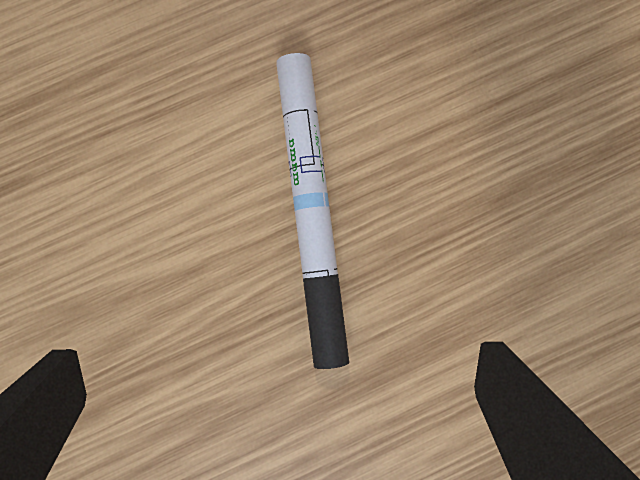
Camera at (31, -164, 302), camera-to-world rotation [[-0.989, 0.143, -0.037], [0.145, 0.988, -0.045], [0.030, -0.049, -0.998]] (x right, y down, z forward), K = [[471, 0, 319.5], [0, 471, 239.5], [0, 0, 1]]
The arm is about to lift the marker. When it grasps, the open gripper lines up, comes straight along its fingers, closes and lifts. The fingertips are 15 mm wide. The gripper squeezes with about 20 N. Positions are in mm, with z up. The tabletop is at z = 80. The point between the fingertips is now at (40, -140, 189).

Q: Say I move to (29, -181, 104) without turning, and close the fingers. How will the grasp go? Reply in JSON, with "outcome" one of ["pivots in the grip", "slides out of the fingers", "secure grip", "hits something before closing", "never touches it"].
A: {"outcome": "never touches it"}

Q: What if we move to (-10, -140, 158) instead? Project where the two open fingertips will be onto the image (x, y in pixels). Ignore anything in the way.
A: (297, 323) and (598, 318)

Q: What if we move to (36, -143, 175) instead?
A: (123, 345) and (473, 339)

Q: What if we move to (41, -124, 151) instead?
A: (145, 394) and (440, 388)

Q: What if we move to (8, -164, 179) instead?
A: (216, 251) and (567, 247)

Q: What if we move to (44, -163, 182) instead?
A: (69, 277) and (439, 272)

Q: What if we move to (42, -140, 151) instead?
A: (134, 345) and (427, 340)

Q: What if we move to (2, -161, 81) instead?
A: (269, 261) and (466, 258)
